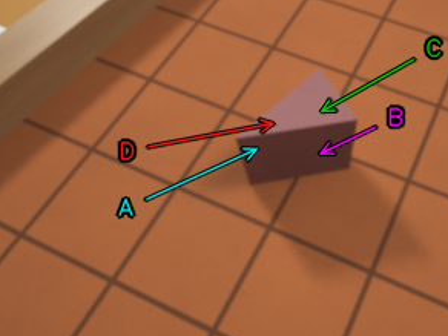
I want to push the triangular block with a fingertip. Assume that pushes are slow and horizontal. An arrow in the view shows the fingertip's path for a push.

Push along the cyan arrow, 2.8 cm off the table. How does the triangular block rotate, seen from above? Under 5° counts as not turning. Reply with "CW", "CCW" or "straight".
straight

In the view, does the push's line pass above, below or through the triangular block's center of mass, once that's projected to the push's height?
Through it

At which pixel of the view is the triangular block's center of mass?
(305, 135)

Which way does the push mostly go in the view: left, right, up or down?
right

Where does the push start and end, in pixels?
From (146, 199) to (256, 149)
